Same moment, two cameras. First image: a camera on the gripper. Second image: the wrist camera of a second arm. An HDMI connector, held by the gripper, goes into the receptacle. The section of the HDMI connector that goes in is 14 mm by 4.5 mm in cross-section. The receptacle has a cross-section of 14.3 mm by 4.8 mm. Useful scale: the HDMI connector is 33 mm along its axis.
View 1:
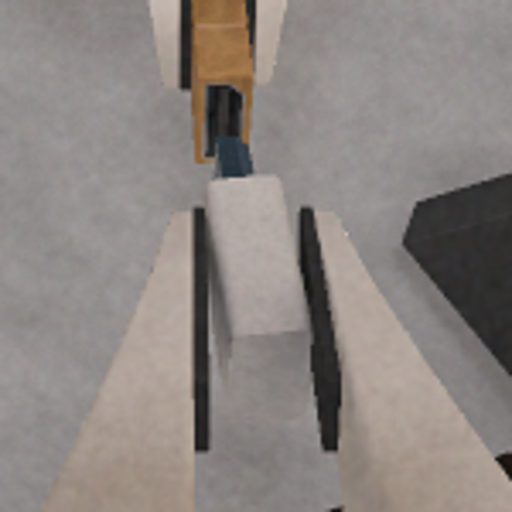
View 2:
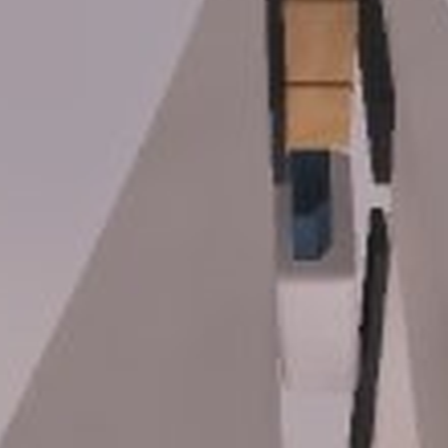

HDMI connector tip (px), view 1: (230, 170)
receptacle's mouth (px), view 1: (223, 121)
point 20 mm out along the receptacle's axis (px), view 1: (234, 230)
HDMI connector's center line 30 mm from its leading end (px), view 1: (265, 355)
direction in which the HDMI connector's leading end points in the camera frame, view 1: [-0.11, -0.72, 0.69]
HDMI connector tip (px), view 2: (309, 164)
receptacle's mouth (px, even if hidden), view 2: (311, 86)
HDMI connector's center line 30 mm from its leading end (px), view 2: (319, 311)
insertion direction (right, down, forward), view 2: [-0.01, -0.75, -0.66]
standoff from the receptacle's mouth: 11.2 mm
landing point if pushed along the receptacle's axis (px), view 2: (312, 101)
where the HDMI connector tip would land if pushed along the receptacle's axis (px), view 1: (224, 110)
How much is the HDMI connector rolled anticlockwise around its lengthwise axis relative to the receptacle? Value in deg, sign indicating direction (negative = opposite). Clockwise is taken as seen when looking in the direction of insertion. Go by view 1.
1
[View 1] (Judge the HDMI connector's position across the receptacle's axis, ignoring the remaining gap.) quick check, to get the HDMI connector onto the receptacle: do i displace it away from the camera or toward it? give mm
away from the camera, 2.1 mm
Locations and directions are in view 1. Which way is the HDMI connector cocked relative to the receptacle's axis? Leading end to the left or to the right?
left
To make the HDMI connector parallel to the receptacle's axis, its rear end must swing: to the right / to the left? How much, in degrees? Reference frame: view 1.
left, 4°
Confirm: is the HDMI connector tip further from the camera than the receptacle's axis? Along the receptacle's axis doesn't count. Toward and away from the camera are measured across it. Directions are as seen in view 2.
no
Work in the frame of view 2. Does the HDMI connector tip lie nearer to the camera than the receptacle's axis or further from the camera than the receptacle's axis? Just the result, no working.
nearer
